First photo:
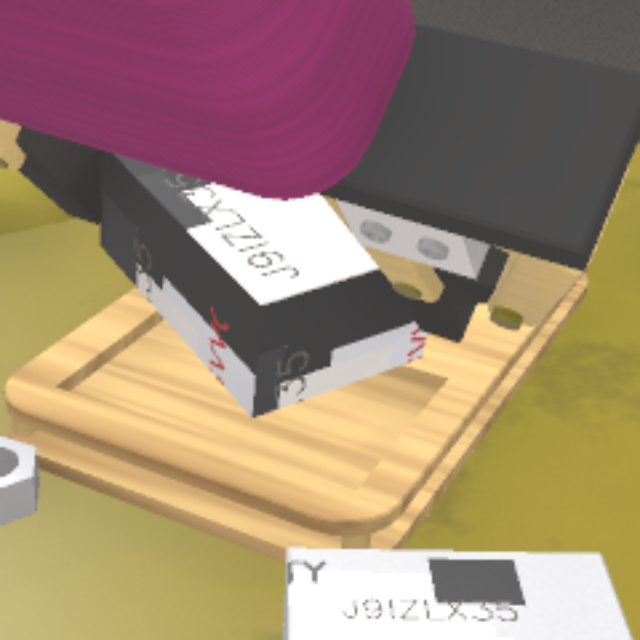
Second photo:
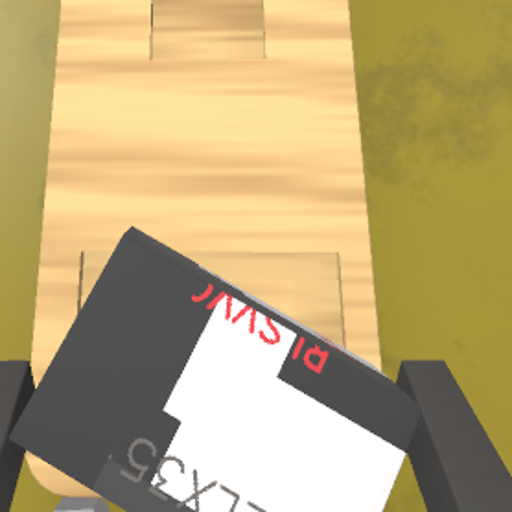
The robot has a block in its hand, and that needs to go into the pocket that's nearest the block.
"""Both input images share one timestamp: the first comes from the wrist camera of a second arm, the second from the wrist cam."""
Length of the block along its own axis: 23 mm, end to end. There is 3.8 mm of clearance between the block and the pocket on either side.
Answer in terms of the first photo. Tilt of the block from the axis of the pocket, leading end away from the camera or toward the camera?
away

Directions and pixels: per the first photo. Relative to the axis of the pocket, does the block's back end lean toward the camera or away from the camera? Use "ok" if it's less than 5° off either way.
toward

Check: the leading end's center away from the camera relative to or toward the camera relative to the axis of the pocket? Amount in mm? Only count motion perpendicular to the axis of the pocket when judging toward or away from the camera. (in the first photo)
2 mm toward

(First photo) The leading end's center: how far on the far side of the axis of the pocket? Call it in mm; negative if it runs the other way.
-2

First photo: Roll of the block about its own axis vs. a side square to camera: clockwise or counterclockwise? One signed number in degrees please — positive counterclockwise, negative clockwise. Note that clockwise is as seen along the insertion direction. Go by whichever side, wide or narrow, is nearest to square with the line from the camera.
34

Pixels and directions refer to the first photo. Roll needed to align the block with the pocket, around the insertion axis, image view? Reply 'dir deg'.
ccw 29

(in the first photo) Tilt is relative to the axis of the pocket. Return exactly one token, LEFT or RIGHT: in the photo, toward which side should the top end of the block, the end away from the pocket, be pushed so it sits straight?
LEFT

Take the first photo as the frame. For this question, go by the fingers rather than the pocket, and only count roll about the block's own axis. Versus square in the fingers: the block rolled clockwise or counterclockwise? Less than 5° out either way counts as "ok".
clockwise

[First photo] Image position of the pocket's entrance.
(254, 382)

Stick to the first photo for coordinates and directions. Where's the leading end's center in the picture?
(253, 300)

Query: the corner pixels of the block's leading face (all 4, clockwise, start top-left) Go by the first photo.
(100, 247), (254, 205), (421, 358), (252, 419)

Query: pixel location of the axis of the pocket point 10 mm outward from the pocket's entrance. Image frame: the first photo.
(255, 338)

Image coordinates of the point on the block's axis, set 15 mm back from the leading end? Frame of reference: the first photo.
(258, 231)

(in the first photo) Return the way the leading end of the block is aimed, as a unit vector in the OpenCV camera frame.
[-0.05, 0.75, 0.66]

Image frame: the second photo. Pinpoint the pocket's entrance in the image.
(208, 345)

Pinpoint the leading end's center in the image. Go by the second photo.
(209, 375)

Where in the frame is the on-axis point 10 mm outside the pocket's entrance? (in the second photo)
(207, 354)

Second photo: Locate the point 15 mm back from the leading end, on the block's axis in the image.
(216, 403)

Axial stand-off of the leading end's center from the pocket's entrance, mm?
19 mm

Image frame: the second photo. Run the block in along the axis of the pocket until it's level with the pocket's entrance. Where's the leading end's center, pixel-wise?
(211, 356)

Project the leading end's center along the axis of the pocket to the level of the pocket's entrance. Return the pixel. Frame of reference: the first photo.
(251, 388)

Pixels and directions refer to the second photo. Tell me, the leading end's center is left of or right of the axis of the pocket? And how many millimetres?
1 mm right

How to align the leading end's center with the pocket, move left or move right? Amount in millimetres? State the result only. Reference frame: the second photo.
1 mm left
